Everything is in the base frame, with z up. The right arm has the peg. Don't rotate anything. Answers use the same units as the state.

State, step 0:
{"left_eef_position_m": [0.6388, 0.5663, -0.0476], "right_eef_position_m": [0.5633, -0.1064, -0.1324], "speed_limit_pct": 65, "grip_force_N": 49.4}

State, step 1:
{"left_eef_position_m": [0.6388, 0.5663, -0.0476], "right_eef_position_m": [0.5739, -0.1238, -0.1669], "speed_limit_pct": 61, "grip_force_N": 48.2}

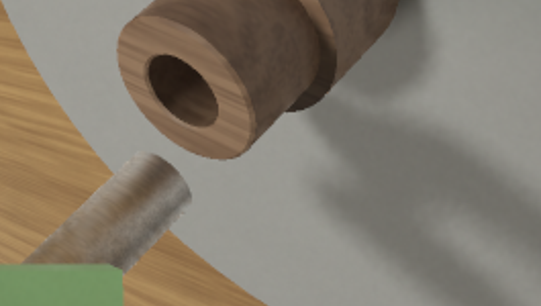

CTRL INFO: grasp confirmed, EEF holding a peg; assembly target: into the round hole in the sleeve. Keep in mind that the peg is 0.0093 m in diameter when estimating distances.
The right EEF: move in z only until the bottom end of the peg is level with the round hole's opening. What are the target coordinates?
[0.5739, -0.1238, -0.1691]

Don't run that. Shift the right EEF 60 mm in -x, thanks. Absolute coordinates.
[0.5139, -0.1238, -0.1669]
